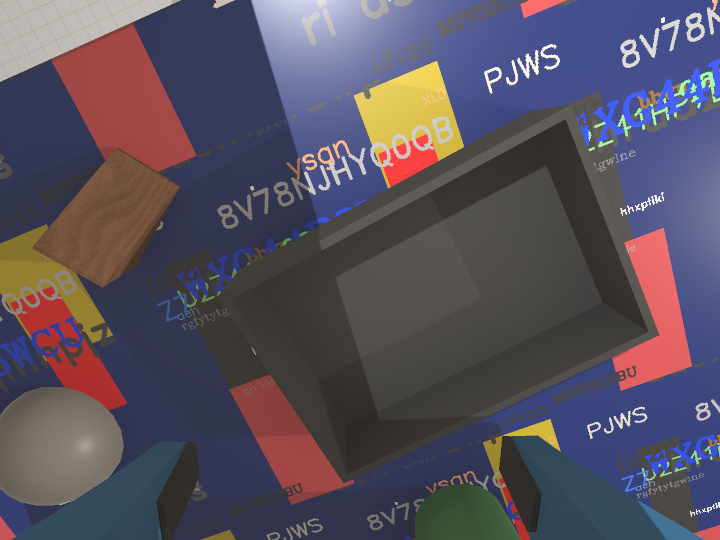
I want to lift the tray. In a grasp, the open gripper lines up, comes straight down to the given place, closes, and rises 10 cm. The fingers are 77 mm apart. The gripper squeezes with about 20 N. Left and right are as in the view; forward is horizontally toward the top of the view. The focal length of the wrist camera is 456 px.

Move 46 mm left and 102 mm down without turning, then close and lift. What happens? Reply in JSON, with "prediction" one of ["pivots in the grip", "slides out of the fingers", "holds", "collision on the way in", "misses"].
{"prediction": "holds"}

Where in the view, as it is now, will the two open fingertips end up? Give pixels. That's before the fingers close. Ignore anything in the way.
(168, 312) and (333, 310)

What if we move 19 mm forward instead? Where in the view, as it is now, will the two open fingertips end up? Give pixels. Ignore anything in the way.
(190, 390) and (506, 385)

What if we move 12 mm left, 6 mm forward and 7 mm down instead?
(159, 421) and (449, 416)

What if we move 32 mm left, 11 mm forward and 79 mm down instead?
(179, 307) and (365, 306)
